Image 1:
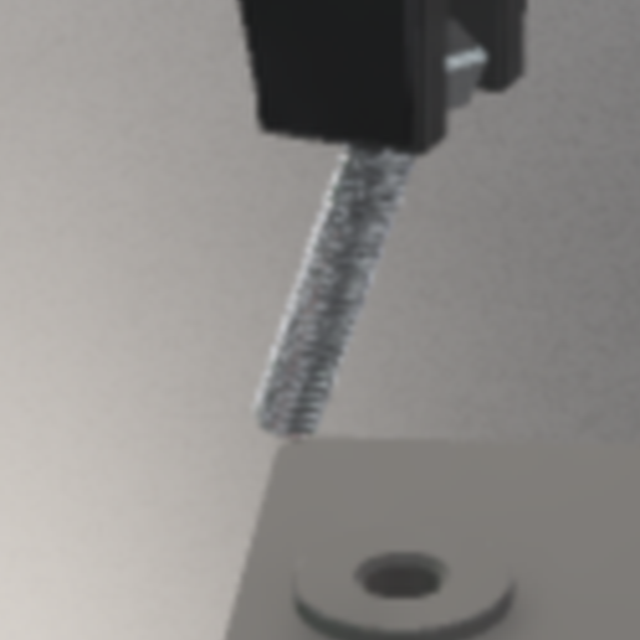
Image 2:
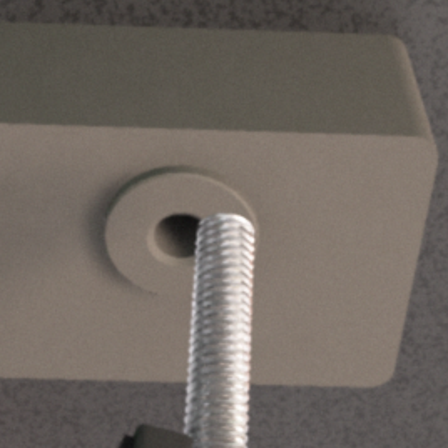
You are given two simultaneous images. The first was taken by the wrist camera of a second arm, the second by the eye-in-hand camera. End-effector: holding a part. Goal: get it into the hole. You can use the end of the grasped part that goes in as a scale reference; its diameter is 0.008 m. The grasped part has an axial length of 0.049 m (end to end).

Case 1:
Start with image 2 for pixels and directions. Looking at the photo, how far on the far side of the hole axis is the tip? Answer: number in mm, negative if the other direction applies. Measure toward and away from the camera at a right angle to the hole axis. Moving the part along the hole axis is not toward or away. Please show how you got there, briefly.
Image 2: tip at [225, 228], hole at [180, 240]
Image 1: tip at [284, 422], hole at [402, 575]
Let g be the gap along the axis, d the offset away from image 2's camera, and s the offset to the right in image 2
s ≈ 6.6 mm
In image 2 it looks -2.0 mm out along the axis: 0.6 g + 0.8 d - 0.03 s = -2.0
In image 1 it looks 17.2 mm out along the axis: 0.87 g - 0.04 d + 0.48 s = 17.2
Solving: g = 15.5 mm, d = -13.9 mm
So: -13.9
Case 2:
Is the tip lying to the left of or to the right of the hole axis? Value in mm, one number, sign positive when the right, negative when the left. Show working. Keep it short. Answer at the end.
Tip at [225, 228], hole at [180, 240]
Gap along the axis ≈ 15.3 mm
Pushed straight in, it lands at [225, 168]
Its miss has a component of 42.7 px to the right
Scale that way ≈ 6.45 px/mm
Offset = 42.7 / 6.45 = 6.6 mm
So: 6.6
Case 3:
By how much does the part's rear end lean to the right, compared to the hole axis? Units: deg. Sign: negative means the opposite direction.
-2
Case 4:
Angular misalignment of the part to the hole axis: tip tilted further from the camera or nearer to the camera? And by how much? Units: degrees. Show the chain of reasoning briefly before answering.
If it were straight, the part would be seen about 36° from end-on
It's seen about 55° from end-on
Its rear end leans 55 - 36 = 19° further from the camera, so its tip points nearer to the camera
So: 19° nearer
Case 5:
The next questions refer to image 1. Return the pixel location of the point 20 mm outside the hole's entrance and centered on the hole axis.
[400, 413]
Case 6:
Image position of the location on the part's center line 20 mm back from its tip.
[338, 268]
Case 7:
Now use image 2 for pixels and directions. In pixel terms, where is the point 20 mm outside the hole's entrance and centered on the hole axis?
[176, 322]
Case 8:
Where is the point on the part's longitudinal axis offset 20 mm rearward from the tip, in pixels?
[219, 354]
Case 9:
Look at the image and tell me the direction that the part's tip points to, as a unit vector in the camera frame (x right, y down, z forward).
[0.04, -0.87, 0.49]
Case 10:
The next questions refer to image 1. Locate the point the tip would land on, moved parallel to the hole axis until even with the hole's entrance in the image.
[288, 543]
